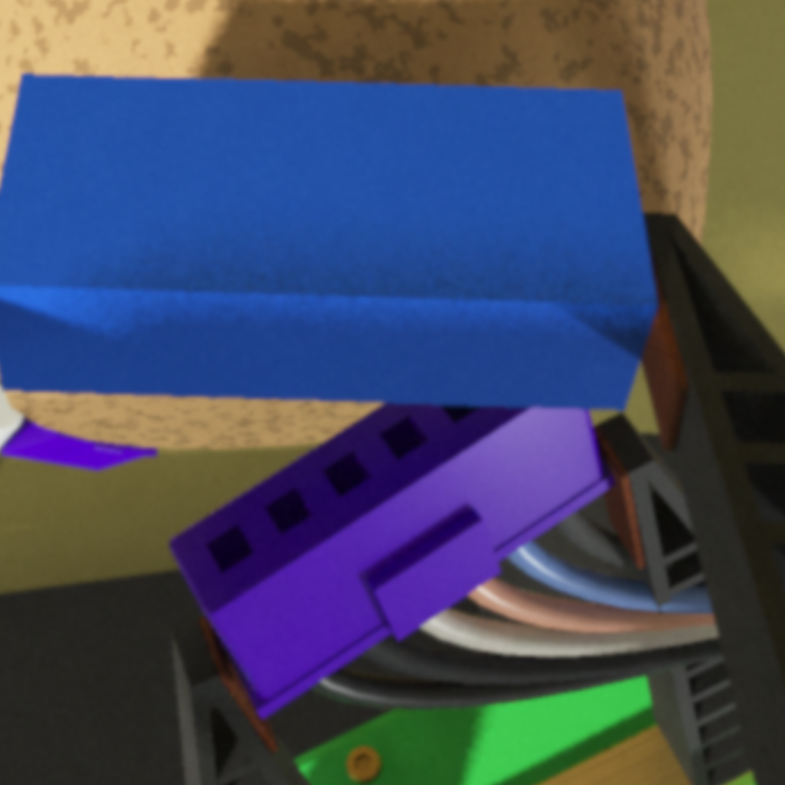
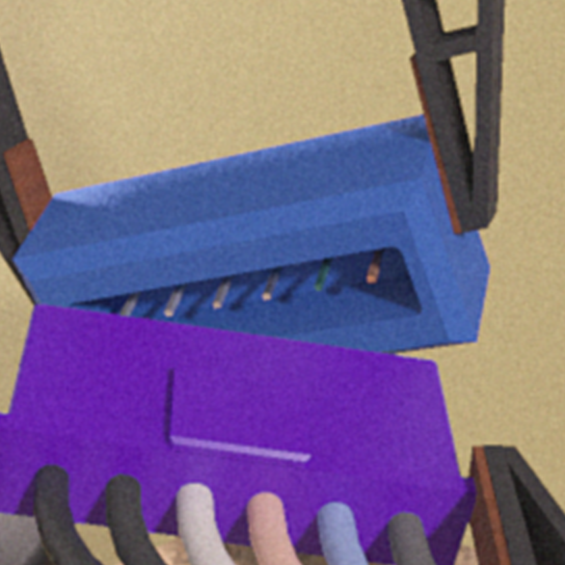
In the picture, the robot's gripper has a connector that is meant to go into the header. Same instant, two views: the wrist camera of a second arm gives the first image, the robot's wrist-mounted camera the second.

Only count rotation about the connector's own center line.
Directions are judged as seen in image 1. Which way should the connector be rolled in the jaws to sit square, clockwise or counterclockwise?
Clockwise
